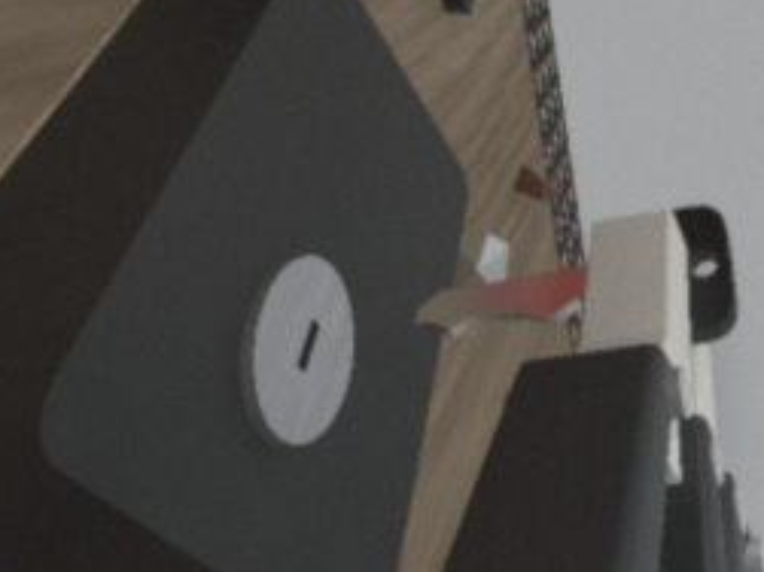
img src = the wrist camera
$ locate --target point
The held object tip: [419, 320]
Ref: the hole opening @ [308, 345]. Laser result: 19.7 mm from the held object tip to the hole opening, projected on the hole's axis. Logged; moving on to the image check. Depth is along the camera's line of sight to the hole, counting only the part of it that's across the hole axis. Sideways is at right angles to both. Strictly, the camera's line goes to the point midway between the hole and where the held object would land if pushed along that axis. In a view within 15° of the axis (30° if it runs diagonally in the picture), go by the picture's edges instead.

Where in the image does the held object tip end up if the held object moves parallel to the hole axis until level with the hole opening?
[296, 343]
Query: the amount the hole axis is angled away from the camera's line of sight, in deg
57.4°
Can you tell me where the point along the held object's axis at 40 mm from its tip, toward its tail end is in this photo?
[684, 272]
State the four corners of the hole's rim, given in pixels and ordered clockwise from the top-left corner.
[311, 317], [320, 326], [304, 374], [295, 365]
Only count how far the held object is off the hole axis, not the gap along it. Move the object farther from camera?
Yes
